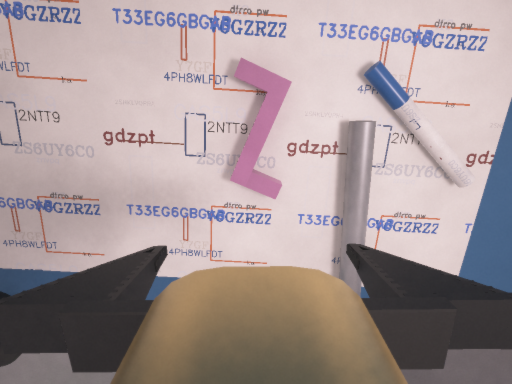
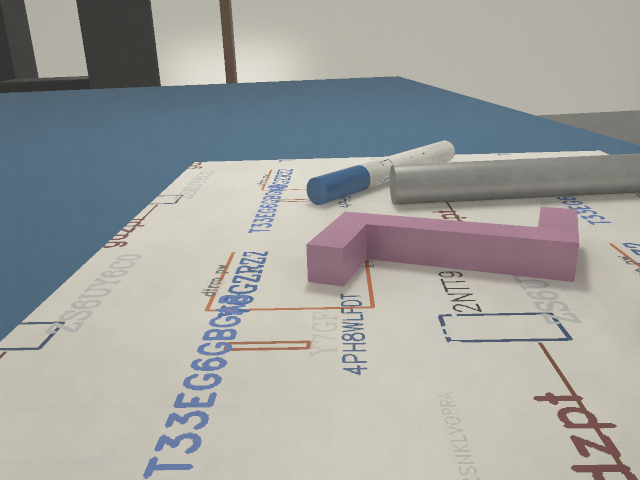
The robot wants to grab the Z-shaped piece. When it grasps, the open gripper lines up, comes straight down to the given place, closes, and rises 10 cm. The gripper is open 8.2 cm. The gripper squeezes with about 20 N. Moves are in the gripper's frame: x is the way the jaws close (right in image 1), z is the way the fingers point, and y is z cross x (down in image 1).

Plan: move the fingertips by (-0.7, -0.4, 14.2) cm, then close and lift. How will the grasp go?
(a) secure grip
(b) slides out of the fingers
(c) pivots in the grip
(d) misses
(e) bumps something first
a
